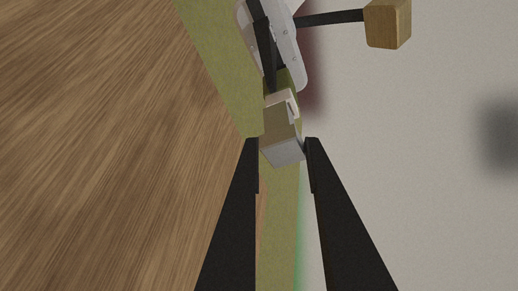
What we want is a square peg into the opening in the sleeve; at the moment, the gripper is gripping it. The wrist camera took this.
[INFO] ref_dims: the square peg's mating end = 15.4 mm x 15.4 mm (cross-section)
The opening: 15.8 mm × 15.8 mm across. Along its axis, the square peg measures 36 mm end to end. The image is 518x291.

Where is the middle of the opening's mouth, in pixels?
[282, 112]

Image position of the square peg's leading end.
[278, 111]

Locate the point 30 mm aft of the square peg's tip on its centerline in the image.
[283, 147]

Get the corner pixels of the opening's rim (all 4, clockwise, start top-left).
[270, 108], [288, 102], [294, 116], [277, 121]

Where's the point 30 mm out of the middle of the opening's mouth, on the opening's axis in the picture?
[286, 137]

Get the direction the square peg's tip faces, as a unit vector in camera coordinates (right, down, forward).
[-0.04, -0.76, 0.64]

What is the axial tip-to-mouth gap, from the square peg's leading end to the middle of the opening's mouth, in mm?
40.7 mm

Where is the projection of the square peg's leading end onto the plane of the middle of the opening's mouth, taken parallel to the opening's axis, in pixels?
[274, 77]

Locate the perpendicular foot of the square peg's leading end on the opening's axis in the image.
[287, 147]

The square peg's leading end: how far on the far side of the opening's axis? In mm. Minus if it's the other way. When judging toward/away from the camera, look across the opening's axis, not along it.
-35.1

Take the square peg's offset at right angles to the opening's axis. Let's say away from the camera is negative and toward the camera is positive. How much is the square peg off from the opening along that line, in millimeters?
+35.1 mm

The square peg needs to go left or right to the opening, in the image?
Right

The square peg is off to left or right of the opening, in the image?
Left

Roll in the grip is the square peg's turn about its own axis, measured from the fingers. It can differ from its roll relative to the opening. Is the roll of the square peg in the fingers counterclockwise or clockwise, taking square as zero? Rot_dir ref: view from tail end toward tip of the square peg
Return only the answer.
Counterclockwise

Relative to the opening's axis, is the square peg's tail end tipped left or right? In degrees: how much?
Right, 1.4 degrees
